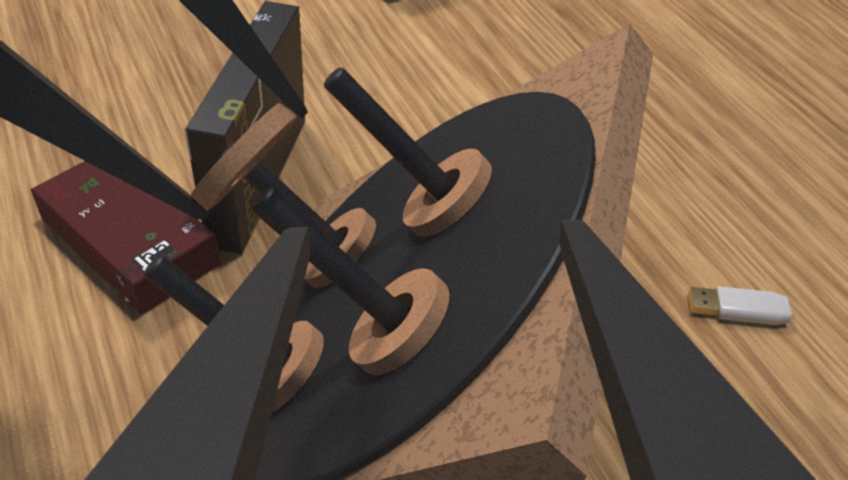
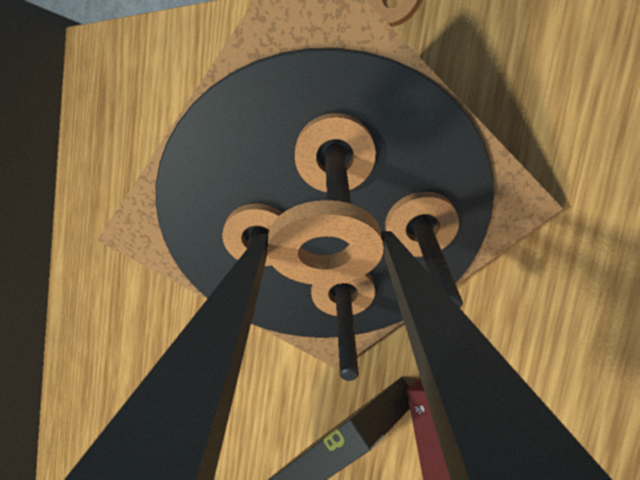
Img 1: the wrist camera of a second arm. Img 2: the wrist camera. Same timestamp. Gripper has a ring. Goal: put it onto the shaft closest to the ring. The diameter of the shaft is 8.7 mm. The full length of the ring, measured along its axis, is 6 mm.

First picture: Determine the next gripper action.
Tilt the ring's rear end 15 deg toward the camera, pivoting on its leading end. Move the ring 5.4 mm down in the image. Then push it straight on.
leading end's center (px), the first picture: (253, 163)
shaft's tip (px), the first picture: (260, 197)
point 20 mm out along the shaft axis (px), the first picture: (204, 146)
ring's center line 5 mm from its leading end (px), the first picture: (239, 150)
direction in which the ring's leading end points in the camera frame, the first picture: [0.71, 0.69, 0.15]
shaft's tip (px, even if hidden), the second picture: (340, 224)
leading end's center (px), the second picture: (324, 239)
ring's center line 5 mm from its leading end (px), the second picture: (325, 251)
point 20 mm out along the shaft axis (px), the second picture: (344, 263)
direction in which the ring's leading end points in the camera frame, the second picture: [-0.02, -0.78, 0.63]
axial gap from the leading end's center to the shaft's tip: 7.7 mm
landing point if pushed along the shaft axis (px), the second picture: (324, 225)
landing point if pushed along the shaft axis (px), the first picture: (274, 182)

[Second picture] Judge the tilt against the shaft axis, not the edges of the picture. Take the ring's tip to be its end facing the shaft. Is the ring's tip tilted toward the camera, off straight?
Yes.

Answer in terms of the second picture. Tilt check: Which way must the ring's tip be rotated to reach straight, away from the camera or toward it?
The tip must be rotated 15° away from the camera.
